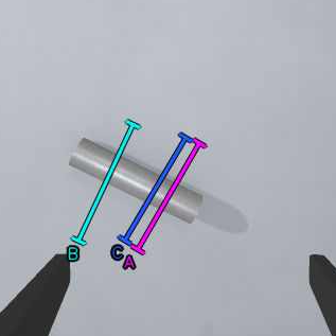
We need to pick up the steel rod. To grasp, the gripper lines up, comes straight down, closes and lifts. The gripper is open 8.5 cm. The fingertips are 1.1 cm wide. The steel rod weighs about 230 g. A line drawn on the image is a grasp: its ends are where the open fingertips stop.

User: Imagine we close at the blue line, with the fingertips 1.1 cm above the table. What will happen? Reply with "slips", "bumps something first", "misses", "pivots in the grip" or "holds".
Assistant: holds
